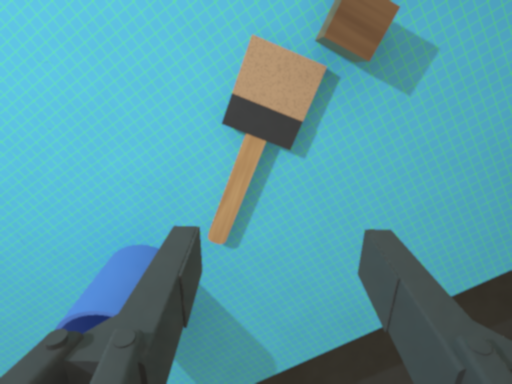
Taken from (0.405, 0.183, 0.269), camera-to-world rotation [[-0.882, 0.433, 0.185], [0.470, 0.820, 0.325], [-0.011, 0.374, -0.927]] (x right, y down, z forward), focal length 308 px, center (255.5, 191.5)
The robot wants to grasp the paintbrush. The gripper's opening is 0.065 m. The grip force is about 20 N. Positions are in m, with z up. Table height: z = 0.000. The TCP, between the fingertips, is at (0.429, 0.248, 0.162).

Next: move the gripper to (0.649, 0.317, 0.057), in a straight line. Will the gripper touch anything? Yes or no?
Yes

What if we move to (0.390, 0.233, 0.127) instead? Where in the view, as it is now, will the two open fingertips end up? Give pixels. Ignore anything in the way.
(268, 151) and (406, 153)

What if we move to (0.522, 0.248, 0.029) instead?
(137, 208) and (212, 209)
